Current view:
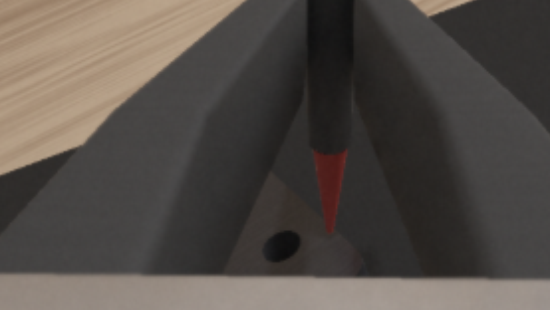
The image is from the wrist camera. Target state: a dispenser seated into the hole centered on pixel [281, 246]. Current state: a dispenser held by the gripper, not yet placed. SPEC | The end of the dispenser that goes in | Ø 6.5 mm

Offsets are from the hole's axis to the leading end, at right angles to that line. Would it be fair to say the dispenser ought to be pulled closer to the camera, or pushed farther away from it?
pushed

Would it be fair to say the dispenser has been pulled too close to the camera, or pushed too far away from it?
pulled

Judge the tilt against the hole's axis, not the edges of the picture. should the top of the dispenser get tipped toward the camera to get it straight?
yes

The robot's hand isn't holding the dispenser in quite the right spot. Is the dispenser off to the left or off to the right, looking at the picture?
It's off to the right.

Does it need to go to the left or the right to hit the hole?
left

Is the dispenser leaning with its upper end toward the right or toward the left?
Its upper end is leaning toward the right.

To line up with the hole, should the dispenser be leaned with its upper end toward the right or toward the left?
Its upper end should be leaned toward the left.

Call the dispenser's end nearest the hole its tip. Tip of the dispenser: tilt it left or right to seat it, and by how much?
Right by 18°
